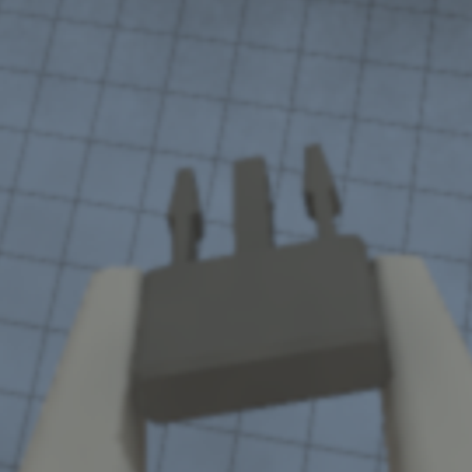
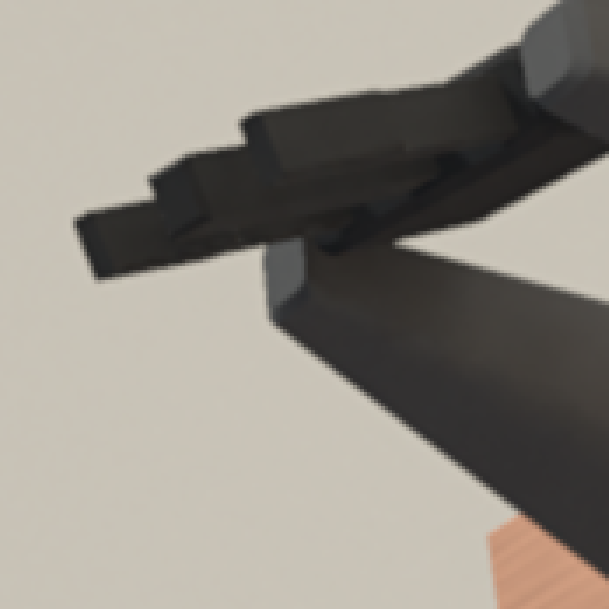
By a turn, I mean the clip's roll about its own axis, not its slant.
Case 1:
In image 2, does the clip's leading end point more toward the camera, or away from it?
Toward
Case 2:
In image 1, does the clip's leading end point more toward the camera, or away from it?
Away
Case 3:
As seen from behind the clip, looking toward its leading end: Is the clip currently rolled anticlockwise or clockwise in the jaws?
Anticlockwise
